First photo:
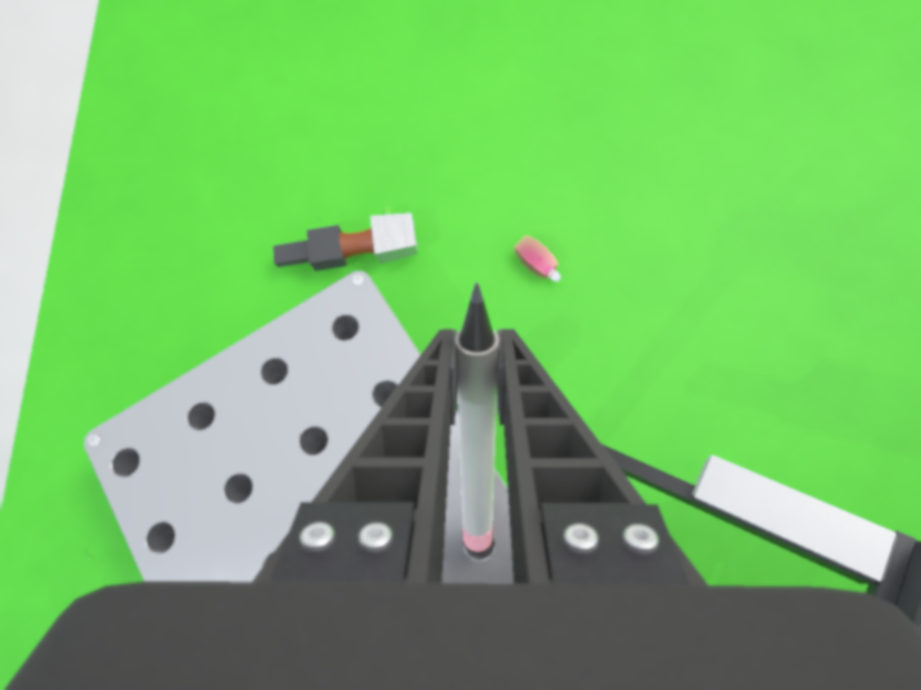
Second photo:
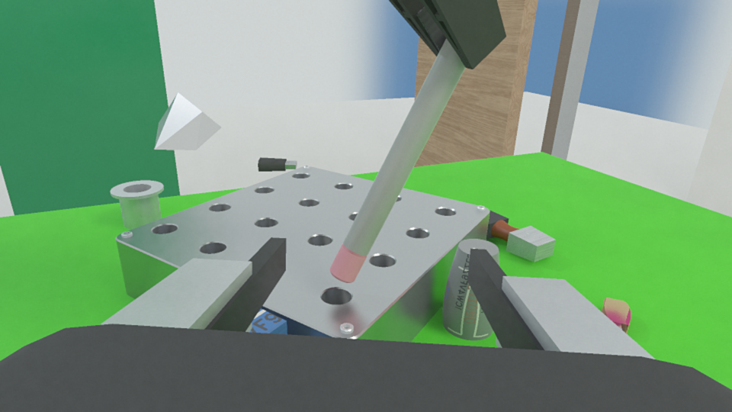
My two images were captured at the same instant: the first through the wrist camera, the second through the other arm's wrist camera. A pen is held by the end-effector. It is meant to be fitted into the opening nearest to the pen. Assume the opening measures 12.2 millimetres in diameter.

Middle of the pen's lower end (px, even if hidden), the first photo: (477, 538)
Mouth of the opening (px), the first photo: (479, 543)
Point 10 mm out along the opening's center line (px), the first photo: (478, 544)
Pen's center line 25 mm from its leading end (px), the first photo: (477, 506)
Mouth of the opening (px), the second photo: (336, 295)
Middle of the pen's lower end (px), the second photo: (340, 276)
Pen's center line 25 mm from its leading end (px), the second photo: (369, 222)
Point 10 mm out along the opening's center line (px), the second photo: (336, 274)
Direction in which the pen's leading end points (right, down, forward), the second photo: [-0.45, 0.87, 0.19]
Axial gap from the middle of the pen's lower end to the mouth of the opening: 8.0 mm
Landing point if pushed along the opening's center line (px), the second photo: (340, 294)
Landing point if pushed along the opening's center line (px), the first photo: (478, 538)
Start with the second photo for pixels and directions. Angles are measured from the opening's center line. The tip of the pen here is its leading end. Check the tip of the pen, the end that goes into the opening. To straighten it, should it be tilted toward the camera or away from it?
Away from it
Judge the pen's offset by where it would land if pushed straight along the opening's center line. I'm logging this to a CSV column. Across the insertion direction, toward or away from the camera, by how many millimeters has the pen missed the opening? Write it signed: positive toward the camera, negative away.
-1.2
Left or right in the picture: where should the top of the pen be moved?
Left
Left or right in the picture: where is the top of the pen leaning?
Right
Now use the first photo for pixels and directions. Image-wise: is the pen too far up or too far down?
Too far up
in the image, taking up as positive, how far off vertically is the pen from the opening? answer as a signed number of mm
+2.0 mm
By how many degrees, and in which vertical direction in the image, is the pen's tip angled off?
26.7° down
